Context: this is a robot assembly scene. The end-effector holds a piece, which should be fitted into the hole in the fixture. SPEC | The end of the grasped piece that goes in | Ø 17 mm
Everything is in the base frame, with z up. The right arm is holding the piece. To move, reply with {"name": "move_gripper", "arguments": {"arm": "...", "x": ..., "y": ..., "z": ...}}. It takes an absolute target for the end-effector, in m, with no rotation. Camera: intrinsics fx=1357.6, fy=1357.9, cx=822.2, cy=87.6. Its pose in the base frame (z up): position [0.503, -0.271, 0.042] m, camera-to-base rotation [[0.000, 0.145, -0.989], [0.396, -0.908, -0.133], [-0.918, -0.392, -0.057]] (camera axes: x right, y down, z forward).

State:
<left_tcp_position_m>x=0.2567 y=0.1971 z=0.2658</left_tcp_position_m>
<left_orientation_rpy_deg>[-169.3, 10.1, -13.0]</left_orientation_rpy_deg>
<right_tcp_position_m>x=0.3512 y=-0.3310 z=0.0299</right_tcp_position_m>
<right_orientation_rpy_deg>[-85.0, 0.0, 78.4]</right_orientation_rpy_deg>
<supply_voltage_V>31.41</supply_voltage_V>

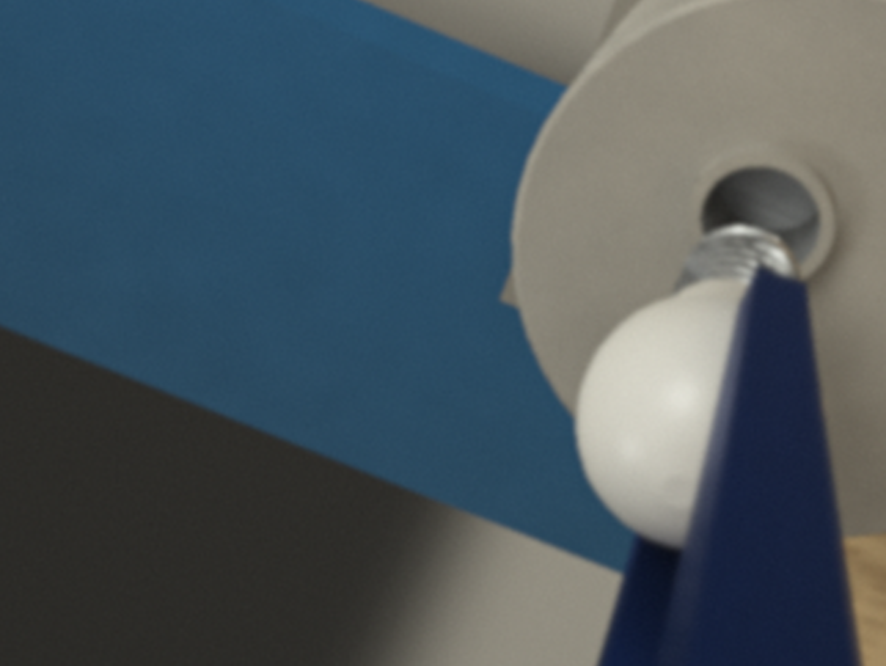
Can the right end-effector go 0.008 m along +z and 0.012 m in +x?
{"name": "move_gripper", "arguments": {"arm": "right", "x": 0.3632, "y": -0.3310, "z": 0.0379}}
